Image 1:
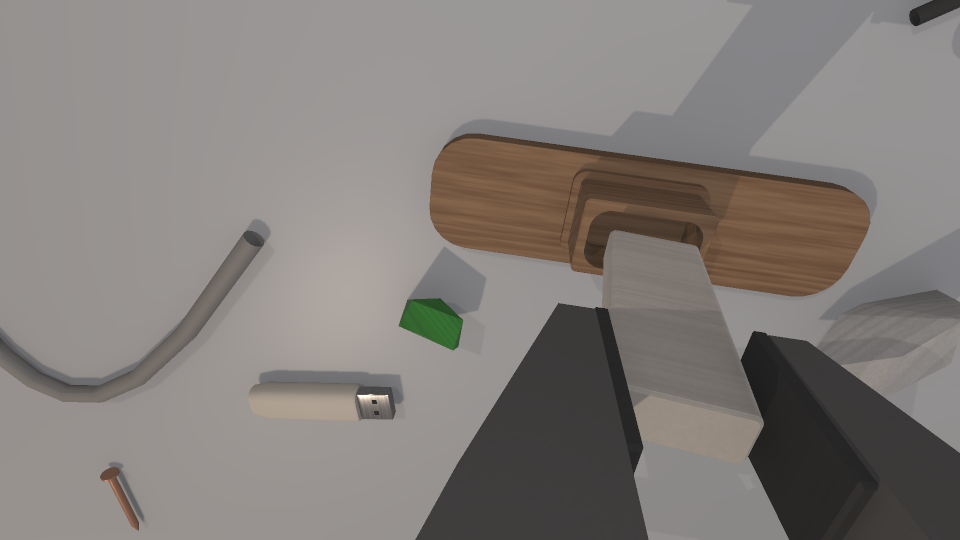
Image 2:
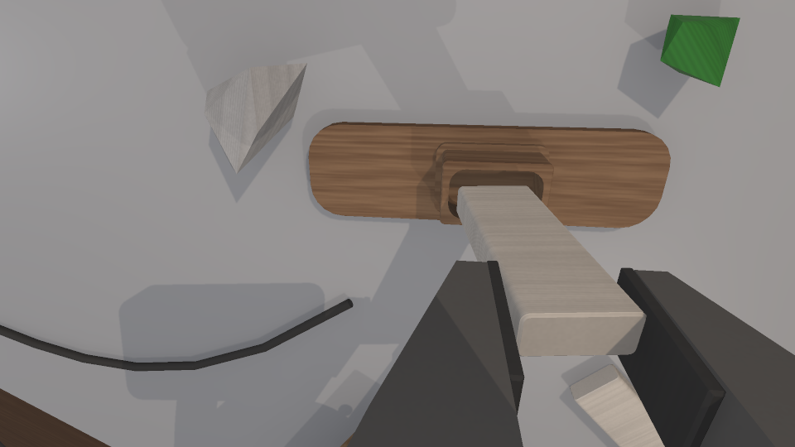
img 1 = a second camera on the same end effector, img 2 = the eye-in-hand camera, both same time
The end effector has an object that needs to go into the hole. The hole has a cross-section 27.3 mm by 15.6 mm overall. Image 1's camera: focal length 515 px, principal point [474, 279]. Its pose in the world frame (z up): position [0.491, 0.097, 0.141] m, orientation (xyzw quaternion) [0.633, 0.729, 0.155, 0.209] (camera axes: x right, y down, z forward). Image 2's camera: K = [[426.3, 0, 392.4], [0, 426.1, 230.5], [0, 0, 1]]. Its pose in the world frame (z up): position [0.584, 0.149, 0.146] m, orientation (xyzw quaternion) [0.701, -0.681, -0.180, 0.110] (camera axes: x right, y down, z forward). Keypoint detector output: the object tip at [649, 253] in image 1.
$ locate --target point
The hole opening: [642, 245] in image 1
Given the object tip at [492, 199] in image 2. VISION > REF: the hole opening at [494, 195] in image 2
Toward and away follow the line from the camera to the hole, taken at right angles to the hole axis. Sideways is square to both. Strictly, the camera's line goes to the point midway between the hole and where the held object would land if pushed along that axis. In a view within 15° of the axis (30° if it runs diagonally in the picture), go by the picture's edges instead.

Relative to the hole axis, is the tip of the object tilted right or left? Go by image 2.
left
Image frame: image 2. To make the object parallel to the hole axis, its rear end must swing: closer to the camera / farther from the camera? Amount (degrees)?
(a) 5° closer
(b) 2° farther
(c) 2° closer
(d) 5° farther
a
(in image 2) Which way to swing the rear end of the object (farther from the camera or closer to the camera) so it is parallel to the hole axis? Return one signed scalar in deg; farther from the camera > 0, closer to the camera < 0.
-5
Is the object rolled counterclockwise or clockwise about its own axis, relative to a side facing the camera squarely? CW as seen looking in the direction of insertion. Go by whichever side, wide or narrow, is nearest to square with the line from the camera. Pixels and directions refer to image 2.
clockwise
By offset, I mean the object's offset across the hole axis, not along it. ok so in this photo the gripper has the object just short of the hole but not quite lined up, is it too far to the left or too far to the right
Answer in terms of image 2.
too far to the left
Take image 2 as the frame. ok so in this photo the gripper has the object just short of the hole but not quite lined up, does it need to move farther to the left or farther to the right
farther to the right
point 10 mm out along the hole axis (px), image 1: [649, 264]
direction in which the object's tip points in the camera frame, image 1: [0.23, -0.44, 0.87]
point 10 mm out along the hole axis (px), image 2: [499, 207]
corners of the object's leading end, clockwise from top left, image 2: [459, 187], [527, 186], [524, 211], [457, 212]
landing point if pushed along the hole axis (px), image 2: [491, 195]
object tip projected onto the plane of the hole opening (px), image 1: [646, 246]
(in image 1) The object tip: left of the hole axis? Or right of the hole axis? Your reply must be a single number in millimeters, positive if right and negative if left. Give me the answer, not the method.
0.9
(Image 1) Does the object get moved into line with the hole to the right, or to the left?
left
